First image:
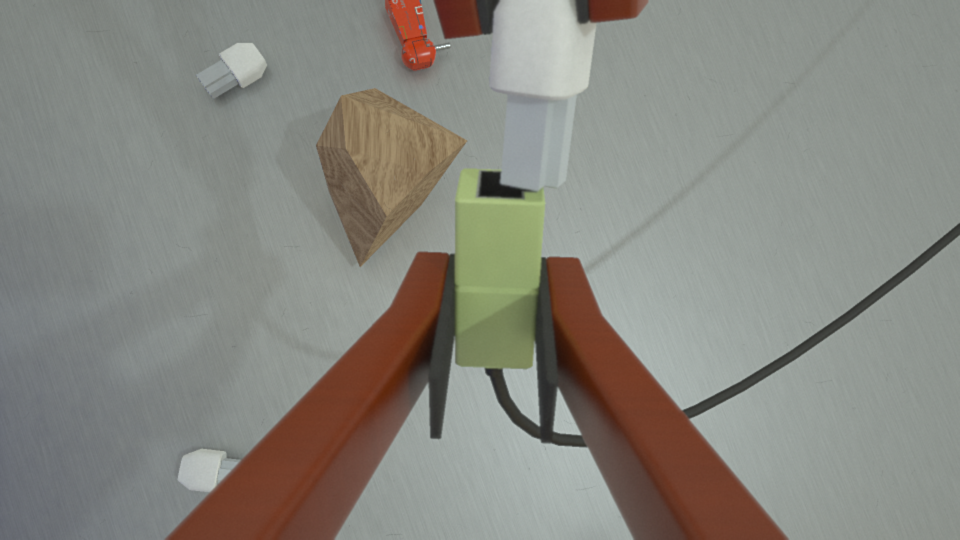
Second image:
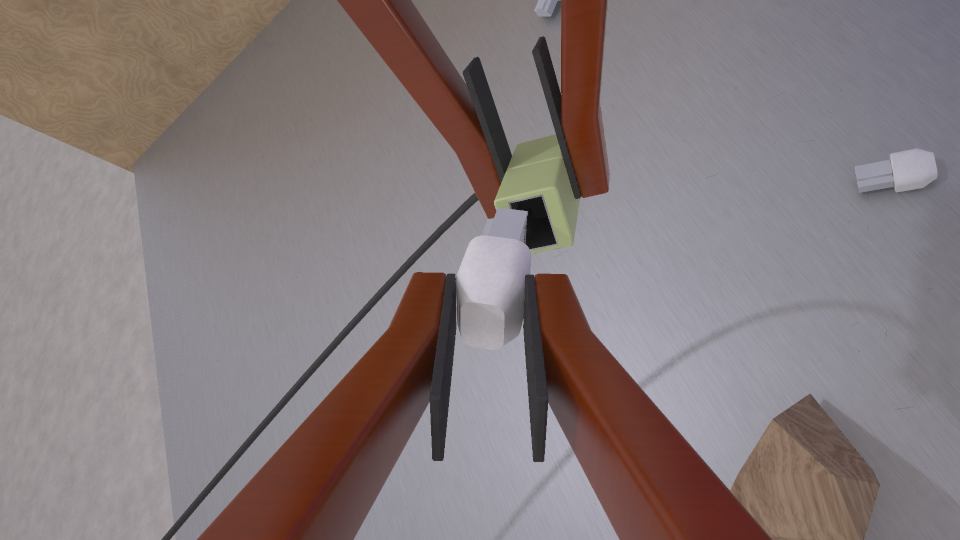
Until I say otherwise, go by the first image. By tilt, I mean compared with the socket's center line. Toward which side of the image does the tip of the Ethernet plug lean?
Left
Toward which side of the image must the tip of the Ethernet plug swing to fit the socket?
Right
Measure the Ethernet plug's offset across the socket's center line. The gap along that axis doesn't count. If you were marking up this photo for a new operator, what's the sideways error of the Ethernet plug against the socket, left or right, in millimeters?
Right, 5.1 mm
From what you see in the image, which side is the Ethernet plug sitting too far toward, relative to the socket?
The right
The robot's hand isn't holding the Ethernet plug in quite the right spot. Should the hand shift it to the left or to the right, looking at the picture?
It should shift it to the left.
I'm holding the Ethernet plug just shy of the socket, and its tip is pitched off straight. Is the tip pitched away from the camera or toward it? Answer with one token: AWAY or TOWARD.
TOWARD
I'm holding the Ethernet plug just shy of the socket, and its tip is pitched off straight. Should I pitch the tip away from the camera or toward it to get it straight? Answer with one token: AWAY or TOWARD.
AWAY
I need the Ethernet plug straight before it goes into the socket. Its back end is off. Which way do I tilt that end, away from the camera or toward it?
Toward the camera.
